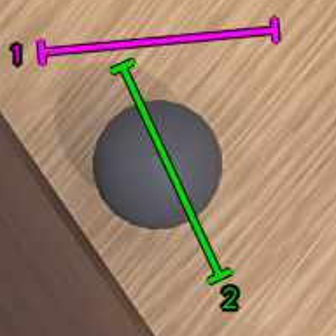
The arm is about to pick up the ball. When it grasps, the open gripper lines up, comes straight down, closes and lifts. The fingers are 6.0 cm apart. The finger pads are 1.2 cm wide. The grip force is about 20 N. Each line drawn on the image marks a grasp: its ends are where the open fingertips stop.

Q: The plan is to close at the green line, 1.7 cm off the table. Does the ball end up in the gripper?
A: Yes.
